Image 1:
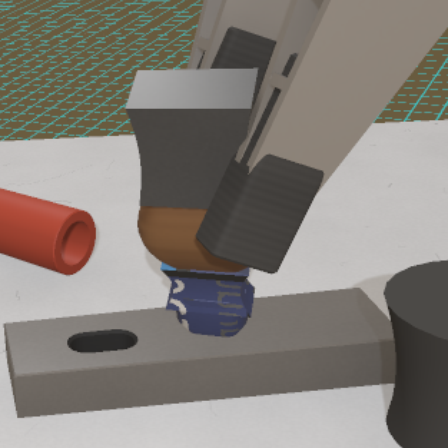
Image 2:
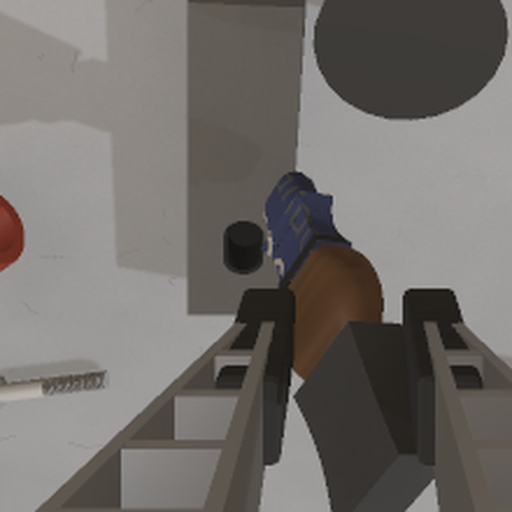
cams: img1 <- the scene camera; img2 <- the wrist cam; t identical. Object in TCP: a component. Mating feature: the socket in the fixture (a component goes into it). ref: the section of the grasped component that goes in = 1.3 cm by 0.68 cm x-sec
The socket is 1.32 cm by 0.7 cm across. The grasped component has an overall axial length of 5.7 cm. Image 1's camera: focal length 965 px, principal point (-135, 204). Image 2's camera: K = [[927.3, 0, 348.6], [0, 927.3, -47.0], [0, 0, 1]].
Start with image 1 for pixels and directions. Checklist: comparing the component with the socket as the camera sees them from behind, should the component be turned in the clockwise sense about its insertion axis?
No
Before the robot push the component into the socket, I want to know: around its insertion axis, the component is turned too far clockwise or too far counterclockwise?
Too far clockwise
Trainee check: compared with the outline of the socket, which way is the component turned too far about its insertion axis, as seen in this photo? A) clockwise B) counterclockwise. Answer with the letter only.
A
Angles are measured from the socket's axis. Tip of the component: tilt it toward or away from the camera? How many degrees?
Toward, 19°
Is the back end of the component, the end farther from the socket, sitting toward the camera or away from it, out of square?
Toward the camera
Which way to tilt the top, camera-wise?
Away from the camera.
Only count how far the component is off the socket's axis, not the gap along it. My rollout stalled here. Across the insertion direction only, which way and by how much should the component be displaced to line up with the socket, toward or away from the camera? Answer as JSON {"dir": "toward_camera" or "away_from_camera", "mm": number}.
{"dir": "away_from_camera", "mm": 3}
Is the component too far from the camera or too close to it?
Too close to the camera, by 3 mm.
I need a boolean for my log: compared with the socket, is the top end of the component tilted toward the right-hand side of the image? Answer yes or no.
no
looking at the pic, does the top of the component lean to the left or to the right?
left
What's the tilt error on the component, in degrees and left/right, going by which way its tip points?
4° right
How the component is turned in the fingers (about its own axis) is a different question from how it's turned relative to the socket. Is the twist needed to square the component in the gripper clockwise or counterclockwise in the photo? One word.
counterclockwise
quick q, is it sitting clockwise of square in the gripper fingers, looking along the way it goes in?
yes
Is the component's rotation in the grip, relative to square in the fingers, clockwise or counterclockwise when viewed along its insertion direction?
Clockwise
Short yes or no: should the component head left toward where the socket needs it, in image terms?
Yes
